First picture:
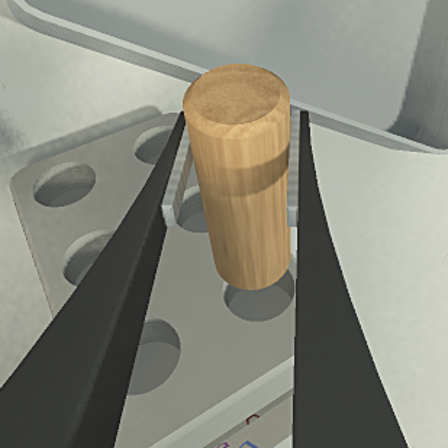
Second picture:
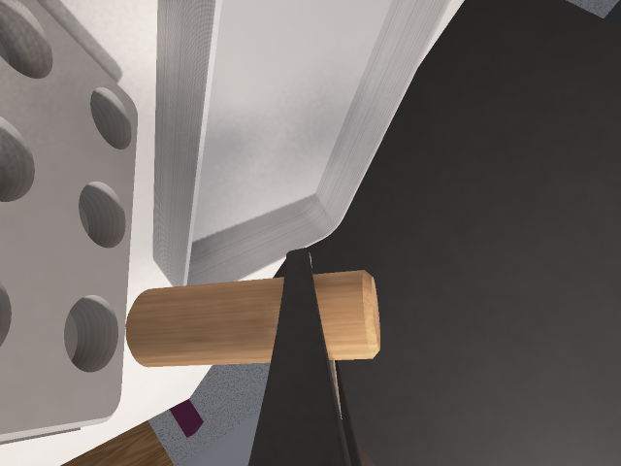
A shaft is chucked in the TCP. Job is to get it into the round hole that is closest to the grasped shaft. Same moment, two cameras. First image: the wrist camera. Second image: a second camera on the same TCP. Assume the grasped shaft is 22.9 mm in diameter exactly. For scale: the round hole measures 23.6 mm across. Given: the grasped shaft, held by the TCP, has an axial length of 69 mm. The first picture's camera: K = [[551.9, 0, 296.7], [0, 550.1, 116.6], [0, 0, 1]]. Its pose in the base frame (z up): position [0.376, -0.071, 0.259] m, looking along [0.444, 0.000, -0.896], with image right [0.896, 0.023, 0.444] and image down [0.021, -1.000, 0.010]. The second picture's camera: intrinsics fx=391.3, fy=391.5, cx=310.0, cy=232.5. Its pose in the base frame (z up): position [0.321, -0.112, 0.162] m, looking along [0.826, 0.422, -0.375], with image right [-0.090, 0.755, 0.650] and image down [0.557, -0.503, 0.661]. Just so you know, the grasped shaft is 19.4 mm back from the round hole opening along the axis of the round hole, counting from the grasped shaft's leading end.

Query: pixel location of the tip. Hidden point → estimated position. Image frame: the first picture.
[252, 257]
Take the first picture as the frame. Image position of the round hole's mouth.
[258, 288]
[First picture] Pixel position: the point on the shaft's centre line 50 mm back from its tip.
[241, 149]
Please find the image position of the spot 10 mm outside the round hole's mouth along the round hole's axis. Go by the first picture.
[257, 270]
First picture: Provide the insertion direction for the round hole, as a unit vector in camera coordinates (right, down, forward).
[0.00, 0.75, 0.66]
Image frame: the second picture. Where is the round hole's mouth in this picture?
[93, 332]
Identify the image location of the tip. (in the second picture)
[146, 327]
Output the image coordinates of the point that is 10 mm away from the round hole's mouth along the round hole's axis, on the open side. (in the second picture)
[122, 328]
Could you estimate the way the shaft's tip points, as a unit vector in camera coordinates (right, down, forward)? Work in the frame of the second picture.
[-0.97, 0.11, 0.22]
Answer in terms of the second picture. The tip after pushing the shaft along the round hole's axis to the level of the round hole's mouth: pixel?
[89, 335]
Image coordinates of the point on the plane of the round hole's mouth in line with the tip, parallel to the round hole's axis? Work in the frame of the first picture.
[256, 292]
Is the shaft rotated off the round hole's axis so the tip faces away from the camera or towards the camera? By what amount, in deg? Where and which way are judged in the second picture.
Away, 3°
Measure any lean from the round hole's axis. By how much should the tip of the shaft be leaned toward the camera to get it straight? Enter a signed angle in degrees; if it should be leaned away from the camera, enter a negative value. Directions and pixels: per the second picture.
3°
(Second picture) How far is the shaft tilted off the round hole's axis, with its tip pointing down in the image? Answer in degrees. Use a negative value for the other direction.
-4
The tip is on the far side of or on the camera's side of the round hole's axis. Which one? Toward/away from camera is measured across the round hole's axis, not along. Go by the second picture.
Camera's side
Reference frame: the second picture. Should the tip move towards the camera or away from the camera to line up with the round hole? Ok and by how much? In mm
Away, 1.7 mm
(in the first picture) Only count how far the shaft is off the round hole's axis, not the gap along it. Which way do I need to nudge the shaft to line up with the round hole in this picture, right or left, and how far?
Right, 1.0 mm
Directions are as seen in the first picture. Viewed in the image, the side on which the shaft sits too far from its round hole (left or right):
Left
